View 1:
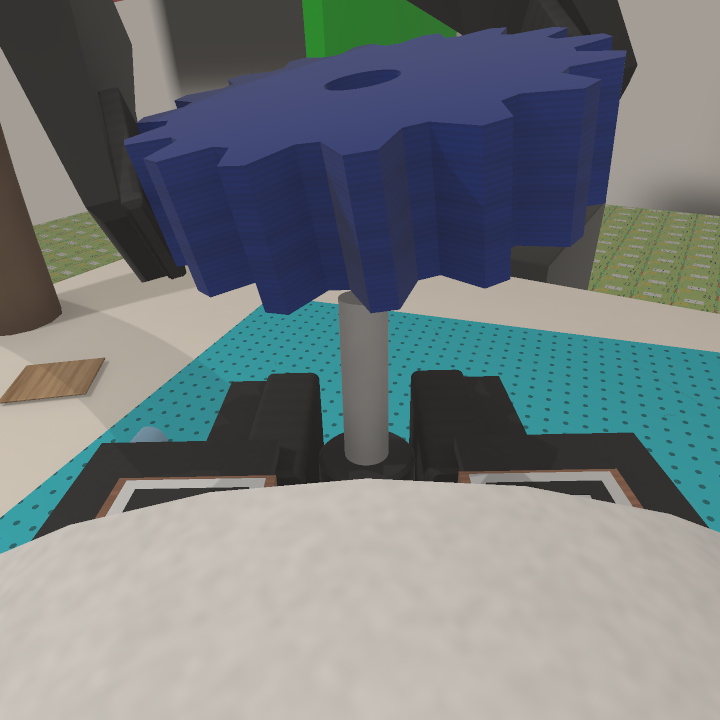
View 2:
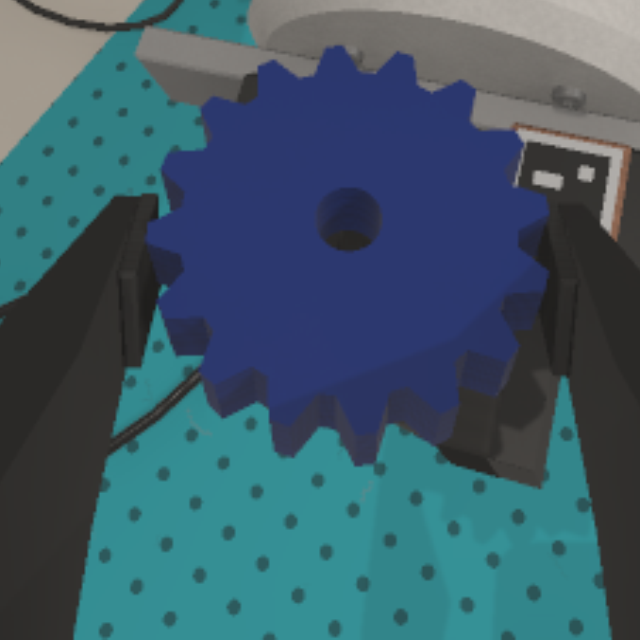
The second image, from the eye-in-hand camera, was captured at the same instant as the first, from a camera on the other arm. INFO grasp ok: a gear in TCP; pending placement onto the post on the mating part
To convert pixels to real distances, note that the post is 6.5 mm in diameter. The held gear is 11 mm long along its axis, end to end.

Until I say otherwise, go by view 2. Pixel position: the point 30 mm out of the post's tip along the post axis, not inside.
[317, 299]
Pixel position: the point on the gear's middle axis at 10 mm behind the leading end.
[348, 224]
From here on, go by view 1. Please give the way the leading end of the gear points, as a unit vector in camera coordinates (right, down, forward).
[0.16, 0.77, 0.61]
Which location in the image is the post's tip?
[363, 296]
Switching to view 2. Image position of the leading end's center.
[348, 260]
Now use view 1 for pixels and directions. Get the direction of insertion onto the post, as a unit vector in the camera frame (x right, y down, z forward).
[0.02, 0.91, 0.42]
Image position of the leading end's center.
[379, 198]
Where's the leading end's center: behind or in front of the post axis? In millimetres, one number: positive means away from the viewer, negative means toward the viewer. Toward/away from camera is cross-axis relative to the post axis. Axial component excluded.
-6.8
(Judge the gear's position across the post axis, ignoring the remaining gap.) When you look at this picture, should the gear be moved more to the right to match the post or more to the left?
left
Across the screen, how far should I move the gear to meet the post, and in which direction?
2.1 mm to the left
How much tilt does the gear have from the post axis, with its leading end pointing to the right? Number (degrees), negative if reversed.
8
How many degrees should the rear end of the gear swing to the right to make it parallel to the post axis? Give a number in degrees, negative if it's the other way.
8
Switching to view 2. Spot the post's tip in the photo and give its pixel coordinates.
[369, 340]
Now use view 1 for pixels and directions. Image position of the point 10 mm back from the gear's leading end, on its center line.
[364, 96]
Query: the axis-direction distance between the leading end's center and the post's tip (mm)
13.1 mm
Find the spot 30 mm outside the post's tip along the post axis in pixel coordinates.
[357, 23]
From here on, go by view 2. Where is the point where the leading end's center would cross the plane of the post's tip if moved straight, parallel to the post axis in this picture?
[368, 281]
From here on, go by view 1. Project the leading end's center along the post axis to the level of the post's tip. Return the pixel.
[380, 314]
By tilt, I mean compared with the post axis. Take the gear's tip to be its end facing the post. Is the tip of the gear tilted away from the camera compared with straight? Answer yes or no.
yes
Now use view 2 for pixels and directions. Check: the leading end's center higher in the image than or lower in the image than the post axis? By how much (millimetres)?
higher, 7.1 mm
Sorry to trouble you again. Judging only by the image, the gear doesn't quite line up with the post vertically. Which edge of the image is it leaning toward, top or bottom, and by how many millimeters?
Top, 7.1 mm
